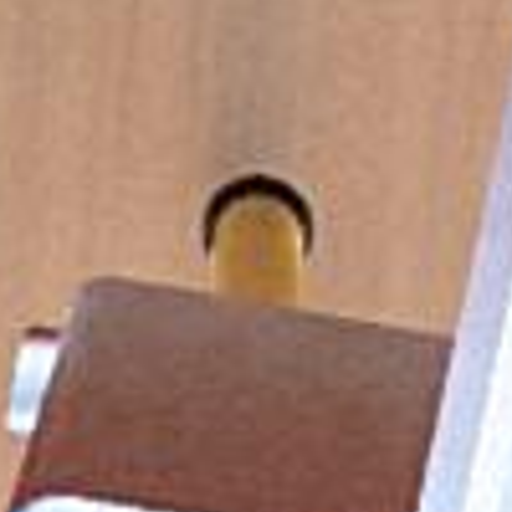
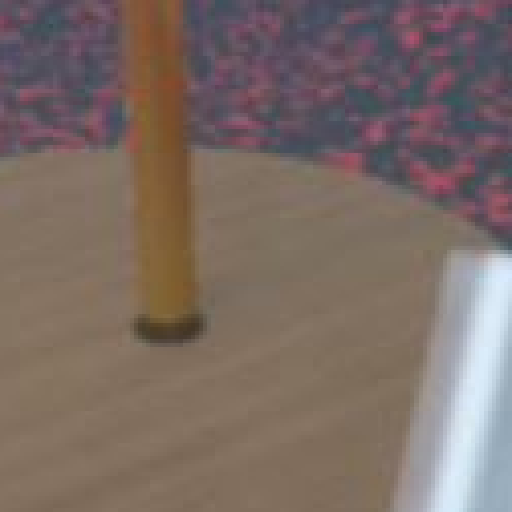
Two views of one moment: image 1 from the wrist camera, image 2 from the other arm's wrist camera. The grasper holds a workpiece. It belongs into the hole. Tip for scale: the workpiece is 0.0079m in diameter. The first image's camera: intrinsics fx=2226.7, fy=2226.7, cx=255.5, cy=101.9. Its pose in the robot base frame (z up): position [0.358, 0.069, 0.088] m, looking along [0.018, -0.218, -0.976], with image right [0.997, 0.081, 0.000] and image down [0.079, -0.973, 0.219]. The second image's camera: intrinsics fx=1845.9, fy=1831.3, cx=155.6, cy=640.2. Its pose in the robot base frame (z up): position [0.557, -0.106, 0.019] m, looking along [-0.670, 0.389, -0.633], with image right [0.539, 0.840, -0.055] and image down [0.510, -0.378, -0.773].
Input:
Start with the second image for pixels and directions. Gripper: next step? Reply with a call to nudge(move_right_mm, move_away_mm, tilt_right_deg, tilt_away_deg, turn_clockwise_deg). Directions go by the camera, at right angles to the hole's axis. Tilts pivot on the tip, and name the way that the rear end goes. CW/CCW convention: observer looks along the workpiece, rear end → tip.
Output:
nudge(0.0, 0.0, 0, 0, 0)
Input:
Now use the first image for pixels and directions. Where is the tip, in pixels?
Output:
(257, 238)
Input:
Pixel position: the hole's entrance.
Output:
(257, 229)
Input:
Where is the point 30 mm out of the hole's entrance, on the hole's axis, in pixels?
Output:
(257, 333)
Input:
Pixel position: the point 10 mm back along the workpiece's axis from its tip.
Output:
(257, 270)
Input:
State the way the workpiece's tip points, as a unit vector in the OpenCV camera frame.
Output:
[0.00, -0.22, 0.98]
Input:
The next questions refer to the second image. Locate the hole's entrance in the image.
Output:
(169, 326)
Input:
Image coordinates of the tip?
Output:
(168, 308)
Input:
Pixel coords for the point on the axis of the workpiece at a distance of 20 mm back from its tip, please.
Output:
(161, 174)
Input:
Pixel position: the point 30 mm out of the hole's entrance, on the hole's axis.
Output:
(158, 123)
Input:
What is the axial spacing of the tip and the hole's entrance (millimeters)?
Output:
2.9 mm
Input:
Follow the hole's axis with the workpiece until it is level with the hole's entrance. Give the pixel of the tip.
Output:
(169, 326)
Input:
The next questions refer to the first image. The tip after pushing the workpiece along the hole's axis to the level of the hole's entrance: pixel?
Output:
(257, 229)
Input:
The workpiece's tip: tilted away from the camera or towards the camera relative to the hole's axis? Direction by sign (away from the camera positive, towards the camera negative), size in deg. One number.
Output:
0
